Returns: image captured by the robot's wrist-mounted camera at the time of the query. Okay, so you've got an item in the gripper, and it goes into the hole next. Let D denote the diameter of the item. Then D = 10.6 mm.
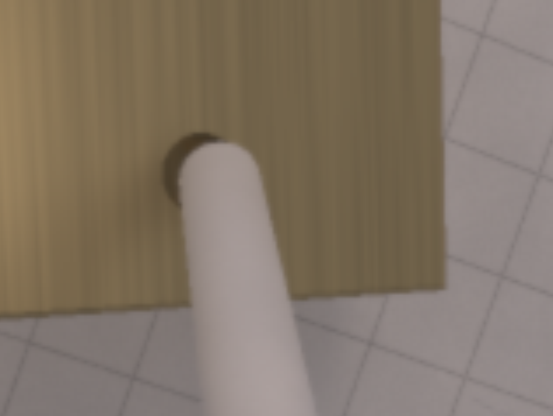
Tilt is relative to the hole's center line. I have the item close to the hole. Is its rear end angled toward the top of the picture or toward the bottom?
Bottom

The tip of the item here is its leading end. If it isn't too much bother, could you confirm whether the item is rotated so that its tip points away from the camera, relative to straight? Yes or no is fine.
Yes

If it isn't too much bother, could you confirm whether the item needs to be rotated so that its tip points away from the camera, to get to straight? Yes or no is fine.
No

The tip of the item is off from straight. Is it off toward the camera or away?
away
